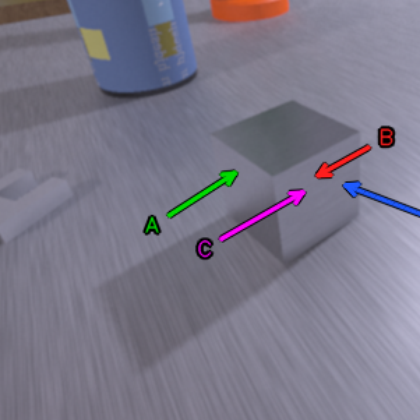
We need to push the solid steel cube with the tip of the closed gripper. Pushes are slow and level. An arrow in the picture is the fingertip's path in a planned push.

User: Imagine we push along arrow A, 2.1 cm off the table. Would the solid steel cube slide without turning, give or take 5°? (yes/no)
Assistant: no
